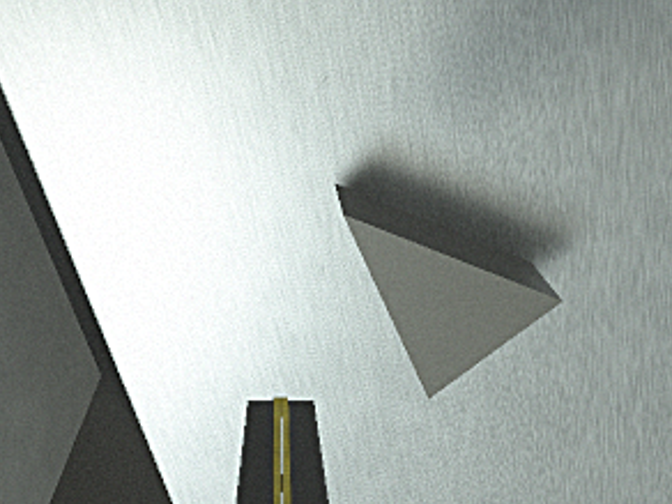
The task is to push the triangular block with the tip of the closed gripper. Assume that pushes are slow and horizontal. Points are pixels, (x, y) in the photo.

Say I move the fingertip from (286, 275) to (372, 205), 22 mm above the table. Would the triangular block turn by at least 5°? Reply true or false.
true

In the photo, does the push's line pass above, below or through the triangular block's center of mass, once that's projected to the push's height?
Above it

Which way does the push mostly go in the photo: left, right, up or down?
right
